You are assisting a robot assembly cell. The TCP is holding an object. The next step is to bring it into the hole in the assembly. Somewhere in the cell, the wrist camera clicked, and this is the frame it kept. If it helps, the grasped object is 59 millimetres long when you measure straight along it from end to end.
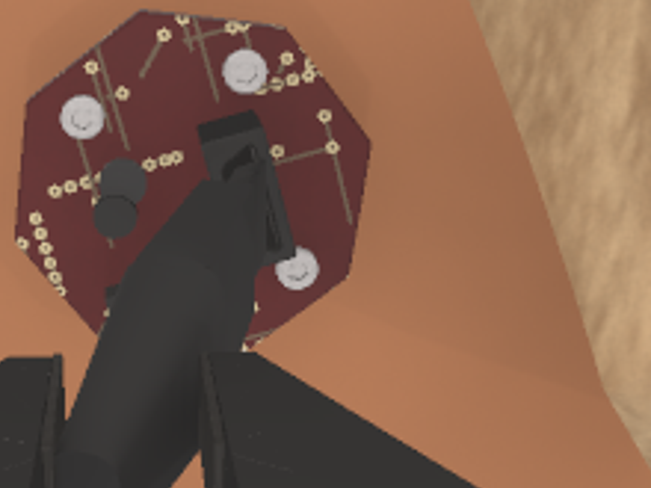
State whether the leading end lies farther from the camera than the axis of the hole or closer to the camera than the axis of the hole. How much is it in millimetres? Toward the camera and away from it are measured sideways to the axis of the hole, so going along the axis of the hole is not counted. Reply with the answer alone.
0.0 mm
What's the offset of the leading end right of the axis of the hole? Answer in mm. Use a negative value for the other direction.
0.0
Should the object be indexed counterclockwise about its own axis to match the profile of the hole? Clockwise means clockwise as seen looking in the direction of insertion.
yes
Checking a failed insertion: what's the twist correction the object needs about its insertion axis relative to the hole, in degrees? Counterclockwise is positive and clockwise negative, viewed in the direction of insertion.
15°
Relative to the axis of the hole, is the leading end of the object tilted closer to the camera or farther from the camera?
closer
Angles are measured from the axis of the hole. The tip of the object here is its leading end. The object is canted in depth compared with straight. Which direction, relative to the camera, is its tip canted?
Toward the camera
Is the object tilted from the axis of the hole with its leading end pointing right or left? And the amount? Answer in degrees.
right, 21°
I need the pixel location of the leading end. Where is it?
x=251, y=205
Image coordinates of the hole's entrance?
x=250, y=202
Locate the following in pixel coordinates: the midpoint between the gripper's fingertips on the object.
x=131, y=398
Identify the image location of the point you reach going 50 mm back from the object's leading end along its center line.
x=122, y=444
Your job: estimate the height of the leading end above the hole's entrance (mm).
1.6 mm
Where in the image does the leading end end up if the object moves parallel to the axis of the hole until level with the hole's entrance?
x=249, y=202
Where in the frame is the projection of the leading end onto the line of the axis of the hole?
x=251, y=205
